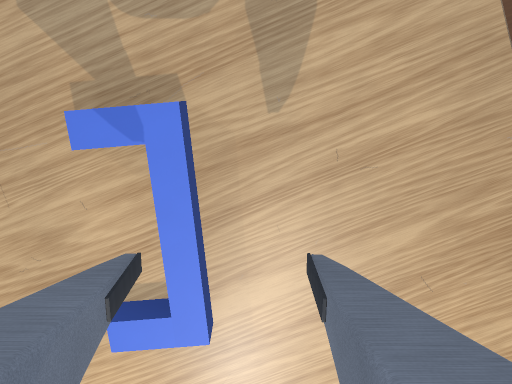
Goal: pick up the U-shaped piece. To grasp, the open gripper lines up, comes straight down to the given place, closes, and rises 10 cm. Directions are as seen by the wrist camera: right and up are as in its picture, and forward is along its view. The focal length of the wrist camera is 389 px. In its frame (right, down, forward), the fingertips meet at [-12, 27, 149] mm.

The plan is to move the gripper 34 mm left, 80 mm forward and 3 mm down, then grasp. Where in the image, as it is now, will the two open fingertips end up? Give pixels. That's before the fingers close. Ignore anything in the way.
[124, 241] and [231, 242]

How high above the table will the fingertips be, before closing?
13 mm

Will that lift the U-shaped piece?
Yes

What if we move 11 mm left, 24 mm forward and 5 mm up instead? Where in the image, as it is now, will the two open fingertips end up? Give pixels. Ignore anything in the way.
[132, 240] and [275, 240]

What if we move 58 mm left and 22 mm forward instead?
[23, 252] and [167, 253]

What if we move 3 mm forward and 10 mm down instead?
[144, 286] and [305, 287]

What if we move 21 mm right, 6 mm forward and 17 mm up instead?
[197, 216] and [356, 217]

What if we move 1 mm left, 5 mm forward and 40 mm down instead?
[142, 362] and [301, 362]

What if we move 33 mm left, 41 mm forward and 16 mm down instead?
[97, 279] and [227, 279]

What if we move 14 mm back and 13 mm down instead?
[130, 306] and [311, 306]

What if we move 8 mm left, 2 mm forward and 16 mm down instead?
[121, 303] and [284, 303]
